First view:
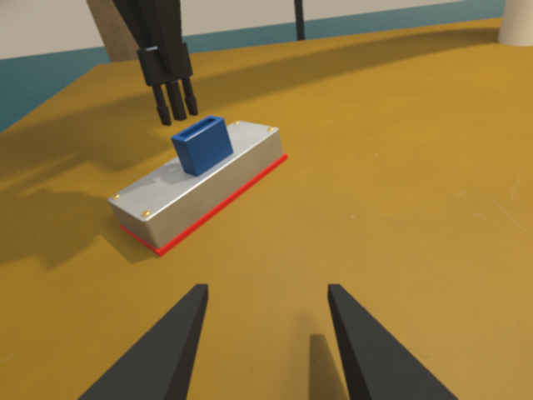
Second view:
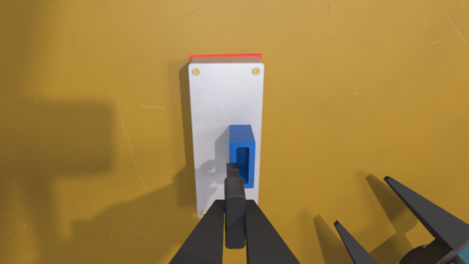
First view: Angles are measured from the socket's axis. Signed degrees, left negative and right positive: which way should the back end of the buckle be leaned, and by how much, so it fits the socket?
-6°
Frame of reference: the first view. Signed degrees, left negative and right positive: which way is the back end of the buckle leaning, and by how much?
+6°
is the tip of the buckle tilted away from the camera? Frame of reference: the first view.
no
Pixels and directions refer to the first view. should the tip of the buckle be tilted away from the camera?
yes
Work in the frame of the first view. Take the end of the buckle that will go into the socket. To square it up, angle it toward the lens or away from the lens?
Away from the lens
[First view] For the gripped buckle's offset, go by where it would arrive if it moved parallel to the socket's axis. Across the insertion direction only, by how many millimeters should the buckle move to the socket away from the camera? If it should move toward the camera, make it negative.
-3.1 mm
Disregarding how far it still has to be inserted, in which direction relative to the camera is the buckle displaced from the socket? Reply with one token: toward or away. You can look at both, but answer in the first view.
away
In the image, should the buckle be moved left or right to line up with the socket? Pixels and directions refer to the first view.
Right
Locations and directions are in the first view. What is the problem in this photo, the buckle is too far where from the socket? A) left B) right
A
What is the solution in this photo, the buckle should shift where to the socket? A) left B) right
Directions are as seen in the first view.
B
